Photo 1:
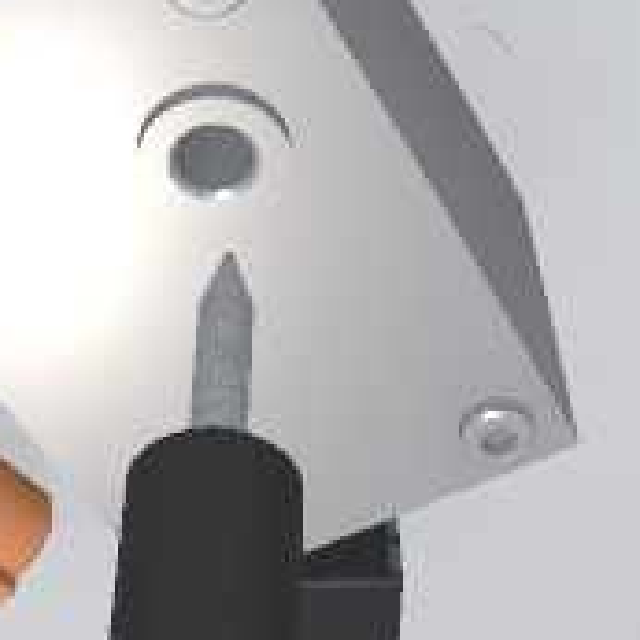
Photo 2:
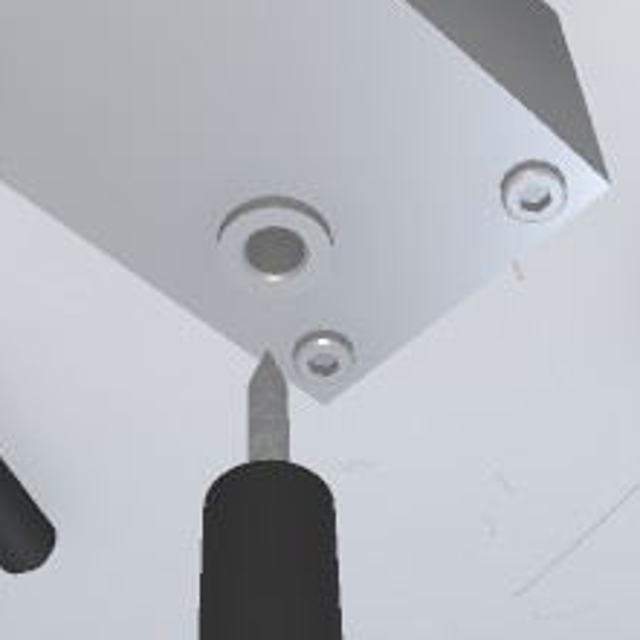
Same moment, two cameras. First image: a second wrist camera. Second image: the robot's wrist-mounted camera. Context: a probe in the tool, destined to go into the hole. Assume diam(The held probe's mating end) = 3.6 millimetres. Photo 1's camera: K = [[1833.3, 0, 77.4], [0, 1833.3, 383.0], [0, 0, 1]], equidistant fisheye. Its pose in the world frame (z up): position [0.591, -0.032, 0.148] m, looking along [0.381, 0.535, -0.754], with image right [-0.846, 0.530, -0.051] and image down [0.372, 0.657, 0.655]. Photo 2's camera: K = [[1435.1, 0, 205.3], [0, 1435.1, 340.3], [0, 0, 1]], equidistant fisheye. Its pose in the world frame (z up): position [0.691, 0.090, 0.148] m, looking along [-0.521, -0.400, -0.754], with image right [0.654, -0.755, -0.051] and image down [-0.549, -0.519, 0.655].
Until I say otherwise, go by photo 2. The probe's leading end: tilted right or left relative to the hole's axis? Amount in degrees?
left, 1 deg
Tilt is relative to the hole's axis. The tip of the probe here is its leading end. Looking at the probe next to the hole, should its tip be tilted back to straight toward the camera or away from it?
Its tip should be tilted back toward the camera.
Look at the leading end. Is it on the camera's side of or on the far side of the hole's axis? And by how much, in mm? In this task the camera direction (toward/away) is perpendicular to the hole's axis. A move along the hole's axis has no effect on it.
far side, 1.5 mm
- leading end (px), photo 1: (229, 253)
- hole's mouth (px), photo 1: (214, 162)
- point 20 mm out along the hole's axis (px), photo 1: (216, 337)
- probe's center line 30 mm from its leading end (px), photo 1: (206, 610)
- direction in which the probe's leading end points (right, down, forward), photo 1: [0.10, -0.71, 0.70]
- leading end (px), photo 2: (267, 352)
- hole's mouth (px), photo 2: (274, 254)
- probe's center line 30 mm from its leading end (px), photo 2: (269, 590)
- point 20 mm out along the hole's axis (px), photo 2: (271, 394)
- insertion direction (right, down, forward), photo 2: [0.05, -0.66, 0.75]
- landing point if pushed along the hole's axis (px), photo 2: (269, 266)
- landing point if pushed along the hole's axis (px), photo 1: (226, 148)
